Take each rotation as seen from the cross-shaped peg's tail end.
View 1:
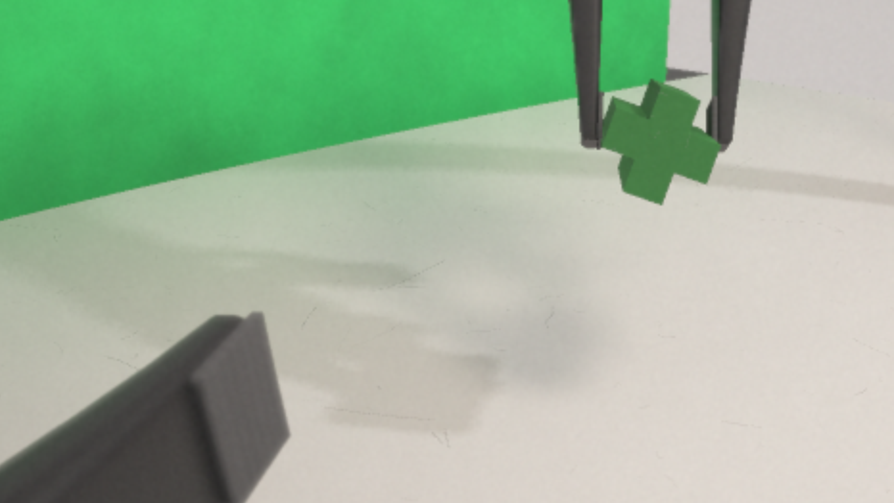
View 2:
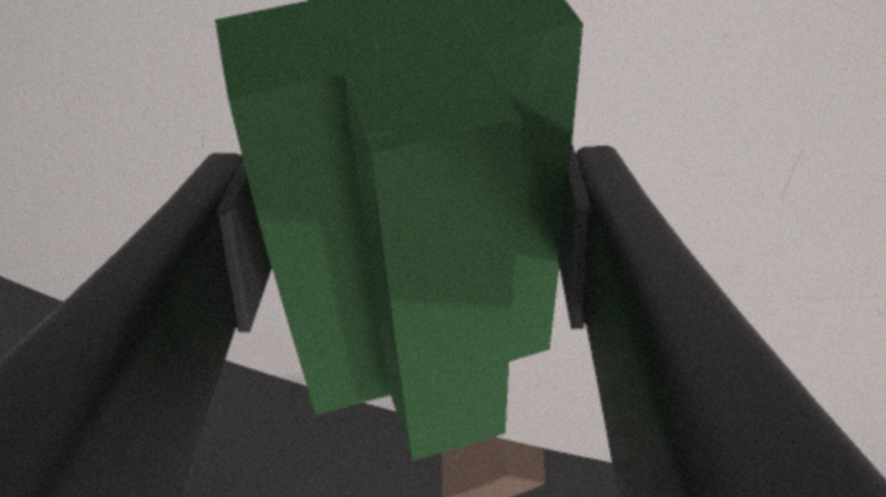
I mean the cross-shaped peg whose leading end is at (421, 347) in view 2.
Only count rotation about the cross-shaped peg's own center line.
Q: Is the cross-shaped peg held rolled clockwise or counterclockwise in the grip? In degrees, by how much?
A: 18° counterclockwise
